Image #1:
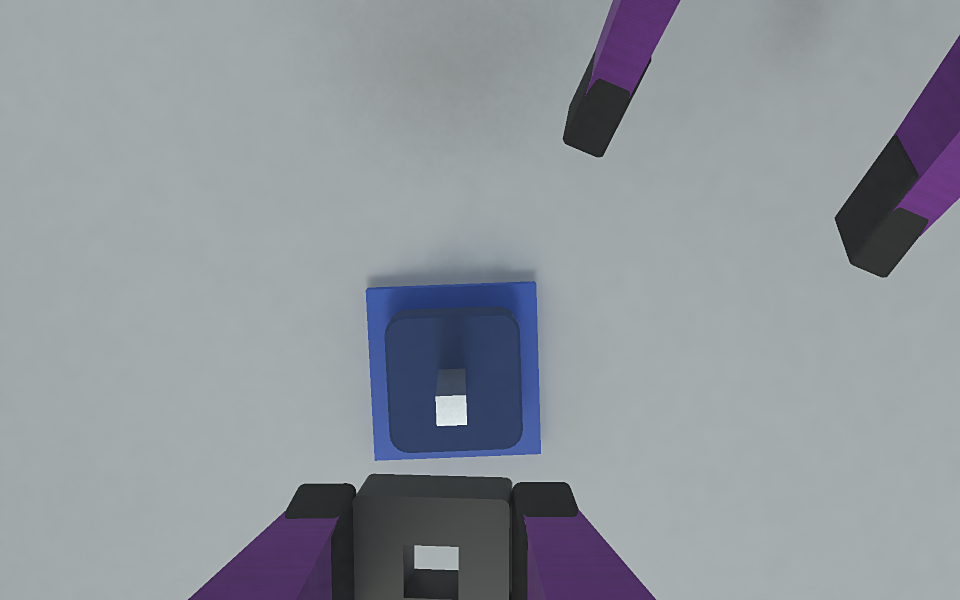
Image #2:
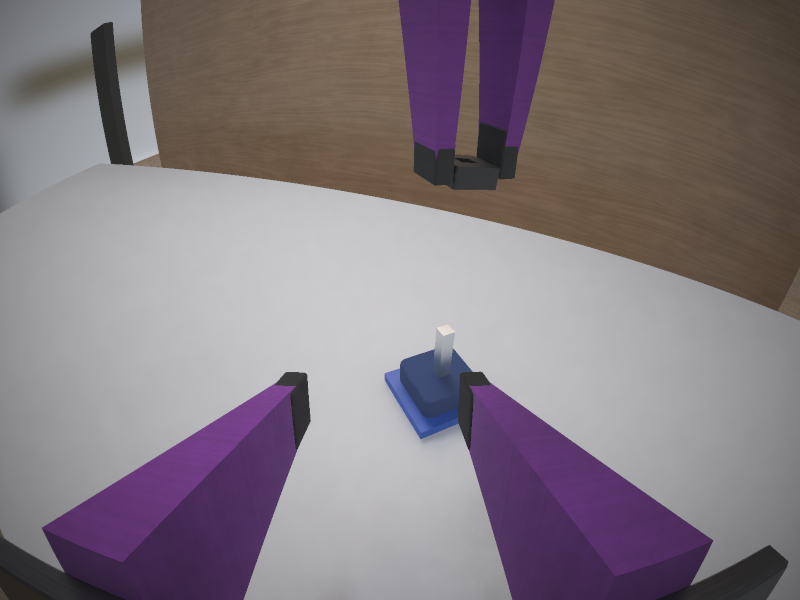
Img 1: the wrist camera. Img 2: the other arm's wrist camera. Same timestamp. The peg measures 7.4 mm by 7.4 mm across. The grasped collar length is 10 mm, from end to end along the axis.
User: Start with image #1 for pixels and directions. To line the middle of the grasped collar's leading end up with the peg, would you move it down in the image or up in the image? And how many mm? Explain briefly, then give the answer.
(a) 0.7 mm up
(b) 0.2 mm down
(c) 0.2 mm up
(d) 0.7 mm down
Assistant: Leading end at (439, 545), peg at (451, 410)
Gap along the axis ≈ 82.3 mm
Pushed straight on, it lands at (447, 413)
Its miss has a component of 2.7 px down in the image
Scale that way ≈ 4.02 px/mm
Offset = 2.7 / 4.02 = 0.7 mm
Answer: a
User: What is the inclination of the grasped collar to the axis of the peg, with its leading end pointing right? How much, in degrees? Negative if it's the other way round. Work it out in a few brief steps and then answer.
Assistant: Leading end at (439, 545)
10 mm back along its center line: (430, 573)
If it were straight, that would be at (438, 572)
The difference has a component of 7.6 px left
At about 7.07 px/mm, that's 7.6 / 7.07 = 1.1 mm
Its back end leans asin(1.1 / 10) = 6° that way, so its leading end points right
Answer: 6
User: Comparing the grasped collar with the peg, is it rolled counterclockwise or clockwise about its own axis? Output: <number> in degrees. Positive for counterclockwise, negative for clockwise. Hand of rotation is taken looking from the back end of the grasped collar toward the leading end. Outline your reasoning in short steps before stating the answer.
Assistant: Across its leading end, its midline runs from (368, 542) to (512, 547)
Matched to the peg, that would run from (368, 544) to (512, 545)
So it's rolled about 2° clockwise
Answer: -2
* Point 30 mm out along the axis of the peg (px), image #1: (449, 445)
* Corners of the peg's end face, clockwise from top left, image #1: (435, 396), (465, 395), (467, 424), (436, 426)
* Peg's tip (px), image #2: (445, 329)
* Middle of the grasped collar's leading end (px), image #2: (461, 182)
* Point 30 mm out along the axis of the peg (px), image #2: (450, 283)
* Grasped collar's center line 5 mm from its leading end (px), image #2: (463, 171)
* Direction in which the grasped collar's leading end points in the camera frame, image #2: [-0.11, 0.83, 0.54]
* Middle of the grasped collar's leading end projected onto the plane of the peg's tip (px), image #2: (446, 328)
